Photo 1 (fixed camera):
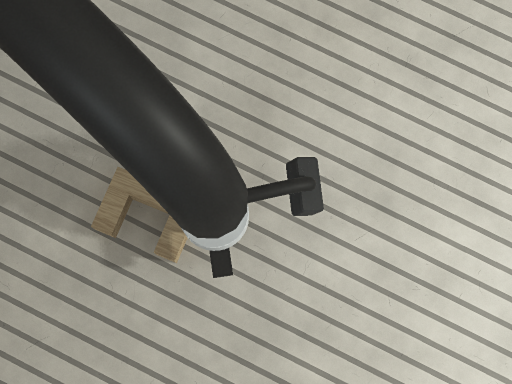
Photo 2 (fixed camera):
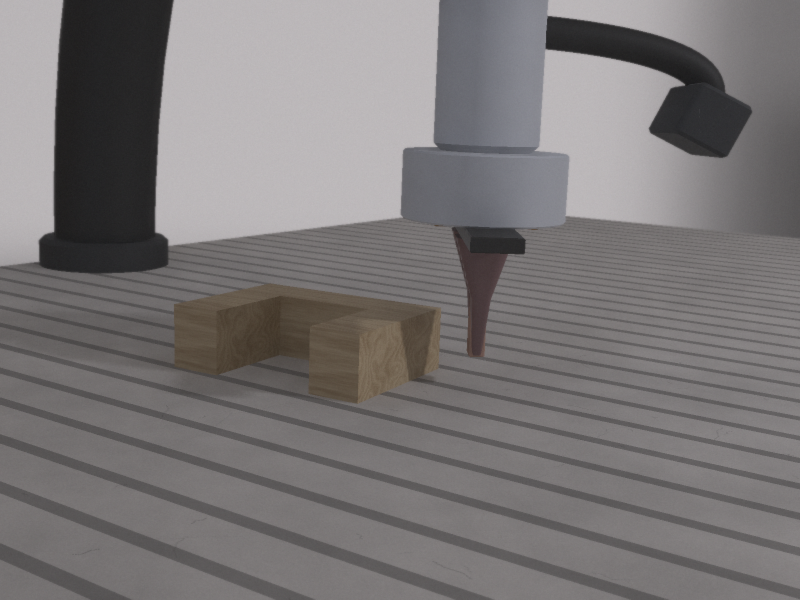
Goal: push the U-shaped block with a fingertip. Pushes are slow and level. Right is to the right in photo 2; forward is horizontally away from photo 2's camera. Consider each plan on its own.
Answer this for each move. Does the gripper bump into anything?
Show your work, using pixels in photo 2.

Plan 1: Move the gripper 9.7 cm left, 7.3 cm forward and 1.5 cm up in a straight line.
Path of the gripper's tip: (475, 354) to (274, 283)
Height above the table: 1.4 cm to 2.9 cm
After 1.9 cm, a finger hits the U-shaped block at (432, 310).
Answer: Yes

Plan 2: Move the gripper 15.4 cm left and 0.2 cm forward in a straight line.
Path of the gripper's tip: (475, 354) to (124, 340)
Height above the table: 1.4 cm to 1.4 cm
After 2.1 cm, a finger hits the U-shaped block at (420, 314).
Answer: Yes
